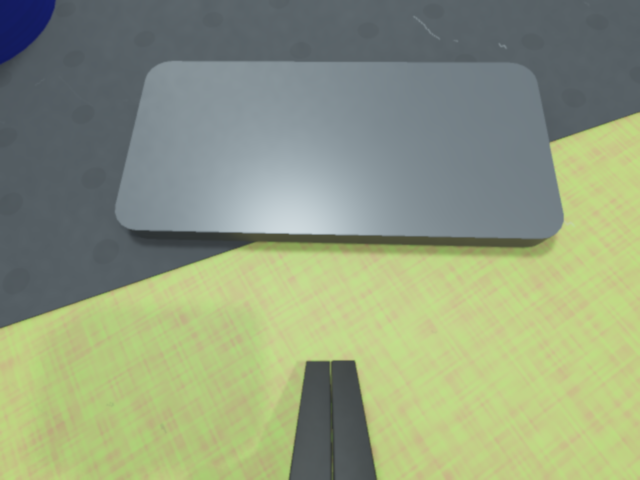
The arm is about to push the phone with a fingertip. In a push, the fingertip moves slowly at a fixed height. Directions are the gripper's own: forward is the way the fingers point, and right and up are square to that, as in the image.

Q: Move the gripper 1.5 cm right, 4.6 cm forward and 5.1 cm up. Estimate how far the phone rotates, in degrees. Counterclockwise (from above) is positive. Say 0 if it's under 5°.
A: 10
